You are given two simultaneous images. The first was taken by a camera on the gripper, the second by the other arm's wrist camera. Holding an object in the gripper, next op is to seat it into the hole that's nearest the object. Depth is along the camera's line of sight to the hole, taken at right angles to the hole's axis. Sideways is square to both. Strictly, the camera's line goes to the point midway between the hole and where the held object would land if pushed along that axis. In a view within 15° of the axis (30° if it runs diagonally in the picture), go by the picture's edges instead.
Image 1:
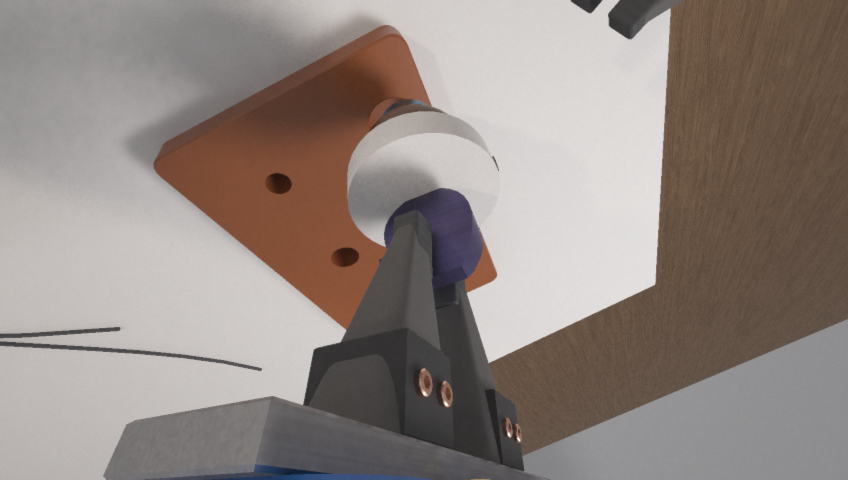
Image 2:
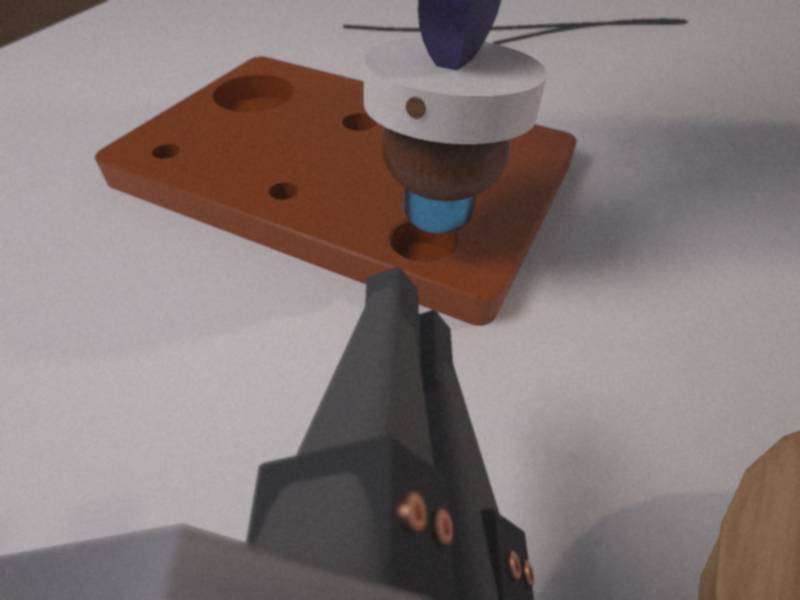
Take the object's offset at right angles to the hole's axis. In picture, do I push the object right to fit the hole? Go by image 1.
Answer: No

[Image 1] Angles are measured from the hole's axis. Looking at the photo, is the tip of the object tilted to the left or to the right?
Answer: To the right.

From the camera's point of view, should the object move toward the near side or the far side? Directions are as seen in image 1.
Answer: Toward the far side.
